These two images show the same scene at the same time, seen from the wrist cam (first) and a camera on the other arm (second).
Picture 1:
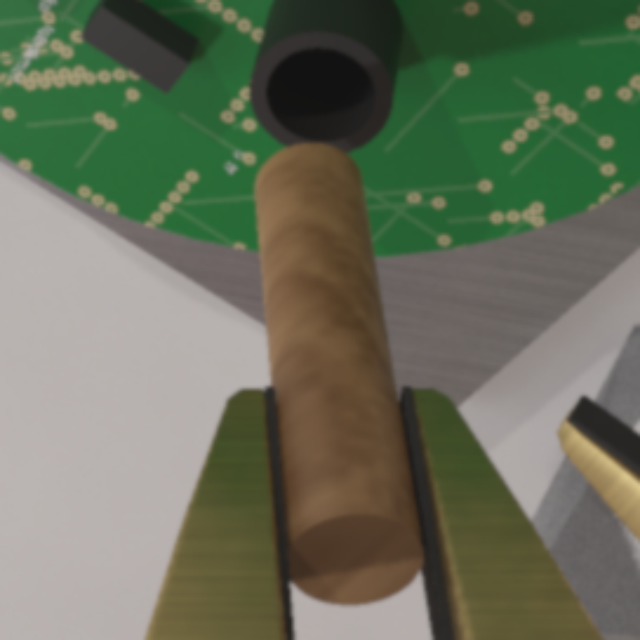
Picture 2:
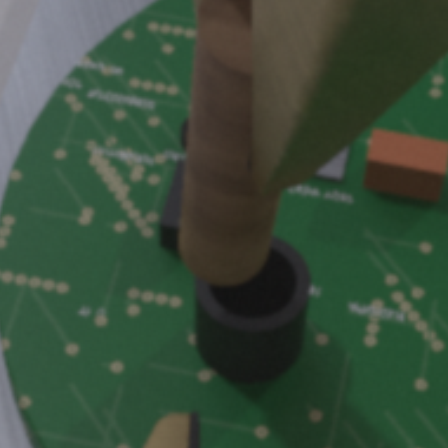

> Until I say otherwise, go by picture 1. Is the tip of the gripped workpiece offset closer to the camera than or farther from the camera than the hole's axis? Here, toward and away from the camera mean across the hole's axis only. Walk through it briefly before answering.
Picture 1: tip at (308, 187), hole at (320, 95)
Picture 2: tip at (223, 244), hole at (252, 280)
Let g be the gap along the axis, d the offset away from picture 1's camera, and s the offset to the right in picture 1
s ≈ 0.6 mm
In picture 1 it looks 8.6 mm out along the axis: 0.53 g + 0.85 d = 8.6
In picture 2 it looks 3.9 mm out along the axis: 0.54 g - 0.25 d - 0.8 s = 3.9
Solving: g = 9.9 mm, d = 3.9 mm
Answer: farther
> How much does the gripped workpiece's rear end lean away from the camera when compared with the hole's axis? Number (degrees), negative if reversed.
0
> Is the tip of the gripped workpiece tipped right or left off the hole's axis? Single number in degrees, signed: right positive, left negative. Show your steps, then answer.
Tip at (308, 187)
30 mm back along its center line: (335, 407)
If it were straight, that would be at (266, 398)
The difference has a component of 70.0 px right
At about 12.45 px/mm, that's 70.0 / 12.45 = 5.6 mm
Its rear end leans asin(5.6 / 30) = 11° that way, so its tip points left
Answer: -11
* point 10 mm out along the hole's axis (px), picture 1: (308, 152)
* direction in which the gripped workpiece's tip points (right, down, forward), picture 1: [0.00, -0.65, 0.76]
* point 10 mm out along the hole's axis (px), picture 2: (256, 233)
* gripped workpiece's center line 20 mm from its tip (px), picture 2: (236, 164)
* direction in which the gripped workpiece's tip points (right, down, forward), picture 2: [-0.10, 0.34, 0.94]
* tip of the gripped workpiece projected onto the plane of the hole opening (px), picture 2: (222, 291)
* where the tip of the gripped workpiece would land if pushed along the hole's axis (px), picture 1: (320, 130)
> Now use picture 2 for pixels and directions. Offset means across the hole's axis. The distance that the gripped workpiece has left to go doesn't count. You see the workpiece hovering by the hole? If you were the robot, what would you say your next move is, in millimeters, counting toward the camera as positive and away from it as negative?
-1.7 mm
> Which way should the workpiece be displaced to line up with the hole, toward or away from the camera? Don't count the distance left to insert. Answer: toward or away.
away
